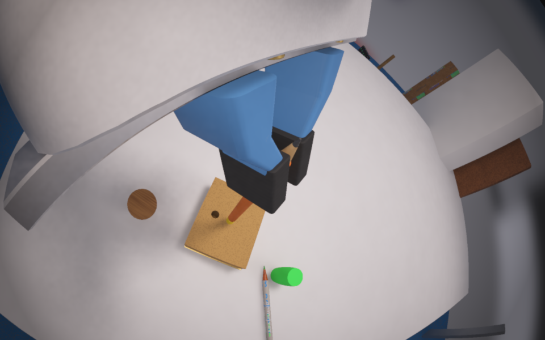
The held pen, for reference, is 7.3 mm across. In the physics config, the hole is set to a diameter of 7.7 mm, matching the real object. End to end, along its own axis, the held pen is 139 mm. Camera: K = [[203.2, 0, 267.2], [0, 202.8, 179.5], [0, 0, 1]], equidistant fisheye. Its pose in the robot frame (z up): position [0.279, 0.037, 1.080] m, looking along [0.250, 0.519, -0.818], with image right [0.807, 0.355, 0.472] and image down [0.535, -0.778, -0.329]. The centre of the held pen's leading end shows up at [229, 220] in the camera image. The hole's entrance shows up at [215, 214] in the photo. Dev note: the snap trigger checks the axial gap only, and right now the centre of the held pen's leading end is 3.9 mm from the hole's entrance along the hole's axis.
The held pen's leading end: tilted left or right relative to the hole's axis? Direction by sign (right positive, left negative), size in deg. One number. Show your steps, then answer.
Leading end at [229, 220]
50 mm back along its center line: [240, 208]
If it were straight, that would be at [242, 205]
The difference has a component of 1.7 px left
At about 1.39 px/mm, that's 1.7 / 1.39 = 1.2 mm
Its rear end leans asin(1.2 / 50) = 1° that way, so its leading end points right
Answer: 1
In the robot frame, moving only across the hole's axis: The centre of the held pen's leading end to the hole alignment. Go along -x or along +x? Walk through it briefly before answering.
Move right ≈ -13.7 mm, along [0.91, 0.38, 0.13]
Move toward the bottom of the picture ≈ -5.5 mm, along [0.38, -0.92, 0.04]
x: -13.7 × 0.91 + -5.5 × 0.38 = -14.6 mm
Answer: -x
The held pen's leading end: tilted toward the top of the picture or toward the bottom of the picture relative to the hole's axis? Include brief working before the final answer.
Leading end at [229, 220]
50 mm back along its center line: [240, 208]
If it were straight, that would be at [242, 205]
The difference has a component of 2.2 px toward the bottom of the picture
At about 1.36 px/mm, that's 2.2 / 1.36 = 1.6 mm
Its rear end leans asin(1.6 / 50) = 2° that way, so its leading end points toward the top of the picture
Answer: Up
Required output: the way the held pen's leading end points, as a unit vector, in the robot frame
[0.15, 0.05, -0.99]
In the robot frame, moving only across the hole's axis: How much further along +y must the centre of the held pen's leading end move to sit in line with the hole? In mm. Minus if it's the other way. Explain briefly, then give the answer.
Move right ≈ -13.7 mm, along [0.91, 0.38, 0.13]
Move toward the bottom of the picture ≈ -5.5 mm, along [0.38, -0.92, 0.04]
y: -13.7 × 0.38 + -5.5 × -0.92 = -0.1 mm
Answer: -0.1
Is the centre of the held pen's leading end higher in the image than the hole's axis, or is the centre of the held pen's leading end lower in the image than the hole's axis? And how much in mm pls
5.5 mm lower
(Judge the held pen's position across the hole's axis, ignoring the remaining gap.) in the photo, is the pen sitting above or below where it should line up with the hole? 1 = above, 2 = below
2
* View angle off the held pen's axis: 14°
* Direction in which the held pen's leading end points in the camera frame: [-0.33, 0.37, 0.87]
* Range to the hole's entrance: 19.4 cm
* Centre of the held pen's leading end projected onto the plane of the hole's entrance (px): [229, 221]
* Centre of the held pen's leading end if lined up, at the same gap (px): [215, 213]
